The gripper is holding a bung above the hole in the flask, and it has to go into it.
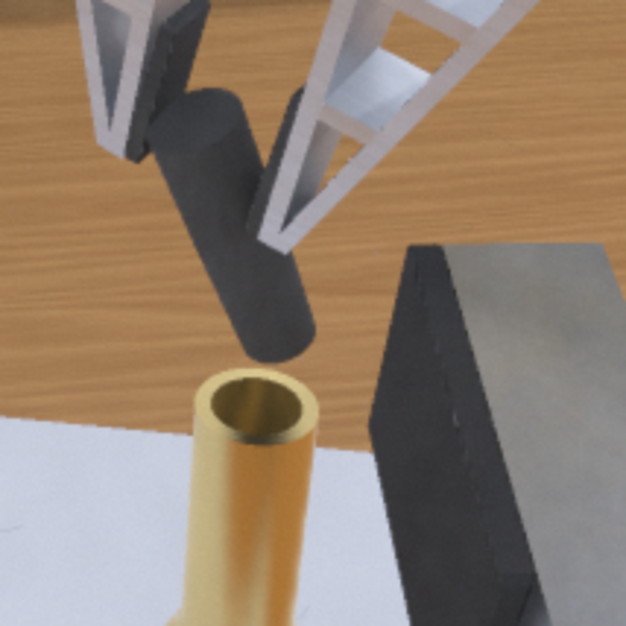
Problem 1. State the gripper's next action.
Swing the bung's rear end 19° right and 10° away from the camera, pivoting on its tip. Move the bung 2.1 mm left and 4.3 mm towards the camera. Then push it straight in.

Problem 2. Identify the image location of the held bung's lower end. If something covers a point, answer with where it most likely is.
(279, 335)

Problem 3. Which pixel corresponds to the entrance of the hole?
(256, 405)

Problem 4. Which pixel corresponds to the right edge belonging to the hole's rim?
(303, 410)

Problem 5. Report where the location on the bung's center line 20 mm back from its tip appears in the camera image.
(237, 229)

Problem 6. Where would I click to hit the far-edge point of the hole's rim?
(259, 377)

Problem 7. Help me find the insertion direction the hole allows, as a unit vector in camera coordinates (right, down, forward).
[0.01, 0.84, 0.54]

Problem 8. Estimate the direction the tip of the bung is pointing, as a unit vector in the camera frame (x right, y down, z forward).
[0.37, 0.72, 0.59]

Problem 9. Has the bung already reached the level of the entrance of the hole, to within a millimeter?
No

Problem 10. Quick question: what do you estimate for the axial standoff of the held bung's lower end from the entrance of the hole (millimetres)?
9.0

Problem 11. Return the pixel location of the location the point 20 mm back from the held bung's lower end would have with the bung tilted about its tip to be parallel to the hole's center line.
(291, 211)

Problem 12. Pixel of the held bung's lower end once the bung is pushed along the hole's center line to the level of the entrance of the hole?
(273, 388)
